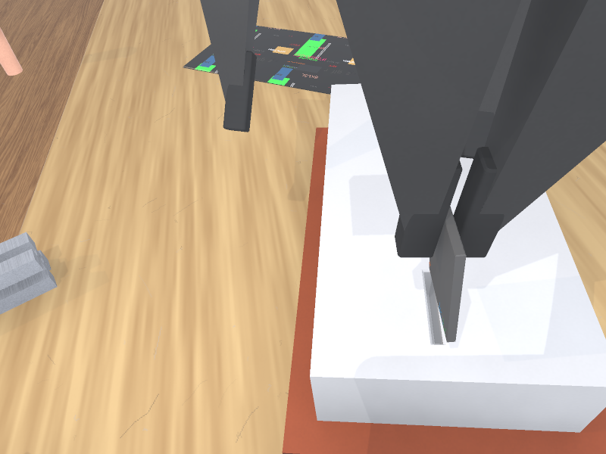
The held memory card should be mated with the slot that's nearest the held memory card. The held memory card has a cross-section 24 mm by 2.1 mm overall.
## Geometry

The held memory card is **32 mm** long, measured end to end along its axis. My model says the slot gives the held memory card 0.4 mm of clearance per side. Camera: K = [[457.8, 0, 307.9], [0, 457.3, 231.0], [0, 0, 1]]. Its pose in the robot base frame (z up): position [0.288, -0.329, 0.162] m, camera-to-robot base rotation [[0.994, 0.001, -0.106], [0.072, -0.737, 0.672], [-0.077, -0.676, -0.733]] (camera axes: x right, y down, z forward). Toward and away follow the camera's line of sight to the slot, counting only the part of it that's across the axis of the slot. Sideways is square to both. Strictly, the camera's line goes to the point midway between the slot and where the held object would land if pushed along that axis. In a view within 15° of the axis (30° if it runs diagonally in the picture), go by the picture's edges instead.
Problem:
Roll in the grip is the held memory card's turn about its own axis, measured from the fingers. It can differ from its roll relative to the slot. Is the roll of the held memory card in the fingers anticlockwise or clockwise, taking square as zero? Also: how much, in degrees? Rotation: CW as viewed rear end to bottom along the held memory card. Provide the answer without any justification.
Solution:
0°
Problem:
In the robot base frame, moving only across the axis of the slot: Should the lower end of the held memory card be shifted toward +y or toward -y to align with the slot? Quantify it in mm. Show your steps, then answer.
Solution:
Move to the right ≈ -2.0 mm, along [0.96, -0.29, 0.00]
Move further from the camera ≈ 6.7 mm, along [0.29, 0.96, 0.00]
y: -2.0 × -0.29 + 6.7 × 0.96 = 7.0 mm
Final answer: +y, 7.0 mm
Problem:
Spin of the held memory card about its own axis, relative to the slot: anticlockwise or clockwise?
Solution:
anticlockwise
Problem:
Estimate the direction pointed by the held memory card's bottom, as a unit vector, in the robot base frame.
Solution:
[0.08, -0.04, -1.00]
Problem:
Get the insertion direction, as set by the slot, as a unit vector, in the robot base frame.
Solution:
[0.00, 0.00, -1.00]
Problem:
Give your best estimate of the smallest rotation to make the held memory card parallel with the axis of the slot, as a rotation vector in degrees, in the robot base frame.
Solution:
[2, 5, 0]
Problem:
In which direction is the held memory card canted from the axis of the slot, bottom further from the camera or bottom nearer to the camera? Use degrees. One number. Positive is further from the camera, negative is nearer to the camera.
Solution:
-1
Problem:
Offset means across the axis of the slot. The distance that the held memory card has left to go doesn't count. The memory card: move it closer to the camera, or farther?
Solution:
Farther
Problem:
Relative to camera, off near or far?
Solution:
Near
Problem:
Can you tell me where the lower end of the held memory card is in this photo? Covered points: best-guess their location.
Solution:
(441, 302)
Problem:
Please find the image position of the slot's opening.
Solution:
(433, 304)
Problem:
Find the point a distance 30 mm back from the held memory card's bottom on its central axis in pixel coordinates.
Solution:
(447, 220)
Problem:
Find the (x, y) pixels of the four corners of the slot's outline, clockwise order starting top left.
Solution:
(423, 270), (433, 270), (443, 343), (432, 342)
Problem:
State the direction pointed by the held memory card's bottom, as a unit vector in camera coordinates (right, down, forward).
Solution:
[0.16, 0.70, 0.70]
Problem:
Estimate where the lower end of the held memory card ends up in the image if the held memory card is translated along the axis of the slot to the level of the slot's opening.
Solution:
(435, 325)
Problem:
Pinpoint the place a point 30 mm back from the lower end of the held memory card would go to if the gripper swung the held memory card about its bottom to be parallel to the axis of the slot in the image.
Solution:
(460, 224)
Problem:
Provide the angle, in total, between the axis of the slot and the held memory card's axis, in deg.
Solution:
5°
